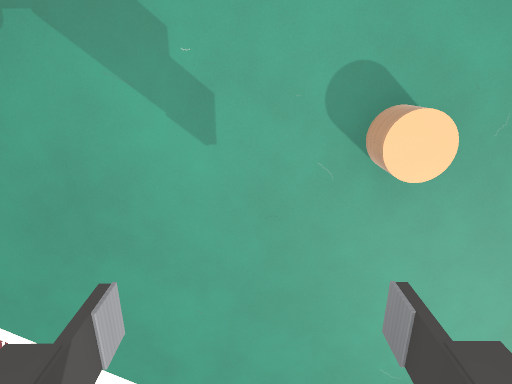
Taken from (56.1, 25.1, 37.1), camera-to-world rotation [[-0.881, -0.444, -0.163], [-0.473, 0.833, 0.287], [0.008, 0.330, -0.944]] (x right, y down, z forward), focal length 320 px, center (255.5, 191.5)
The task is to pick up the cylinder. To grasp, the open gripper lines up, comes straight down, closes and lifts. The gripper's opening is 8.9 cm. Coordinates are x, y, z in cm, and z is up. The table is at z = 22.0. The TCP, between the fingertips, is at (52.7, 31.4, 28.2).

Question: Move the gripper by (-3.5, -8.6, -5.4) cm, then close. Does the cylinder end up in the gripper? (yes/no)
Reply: yes

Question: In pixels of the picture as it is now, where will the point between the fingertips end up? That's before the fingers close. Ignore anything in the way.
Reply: (417, 111)
